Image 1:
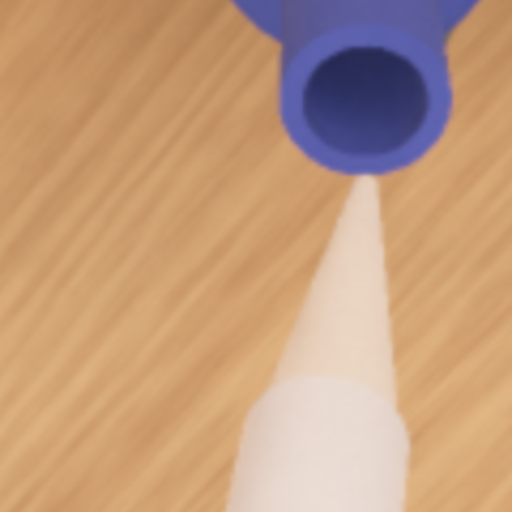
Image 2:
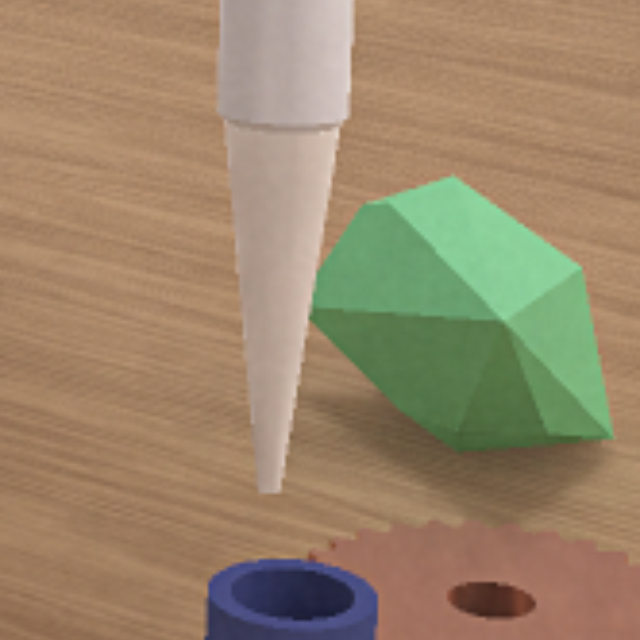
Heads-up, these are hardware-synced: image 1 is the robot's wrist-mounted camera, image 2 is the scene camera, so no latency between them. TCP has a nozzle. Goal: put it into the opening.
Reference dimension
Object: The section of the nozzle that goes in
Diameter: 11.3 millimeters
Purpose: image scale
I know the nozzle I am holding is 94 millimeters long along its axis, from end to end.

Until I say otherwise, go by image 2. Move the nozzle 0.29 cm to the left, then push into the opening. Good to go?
No. That move goes the wrong way. Swing the nozzle's rear end 6° toward the viewer, pivoting on its leading end. Move the nozzle 0.29 cm to the right. Then guide it straight in.
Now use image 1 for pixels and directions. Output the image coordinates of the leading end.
(365, 185)
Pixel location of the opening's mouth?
(365, 102)
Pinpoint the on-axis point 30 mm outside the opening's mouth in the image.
(374, 271)
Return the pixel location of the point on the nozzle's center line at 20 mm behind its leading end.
(346, 306)
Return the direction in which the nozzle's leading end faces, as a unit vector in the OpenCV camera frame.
[0.13, -0.49, 0.86]
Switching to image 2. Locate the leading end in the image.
(268, 490)
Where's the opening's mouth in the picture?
(292, 593)
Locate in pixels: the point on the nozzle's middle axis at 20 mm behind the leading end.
(276, 296)
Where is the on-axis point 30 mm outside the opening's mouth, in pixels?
(308, 313)
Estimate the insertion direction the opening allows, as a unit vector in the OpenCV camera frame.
[-0.02, 0.96, 0.27]
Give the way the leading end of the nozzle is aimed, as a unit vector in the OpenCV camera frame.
[-0.01, 0.99, 0.17]
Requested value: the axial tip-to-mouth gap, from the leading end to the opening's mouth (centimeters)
1.11
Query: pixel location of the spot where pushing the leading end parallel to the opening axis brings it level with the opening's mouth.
(263, 592)
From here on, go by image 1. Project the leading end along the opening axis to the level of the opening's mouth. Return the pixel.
(362, 128)
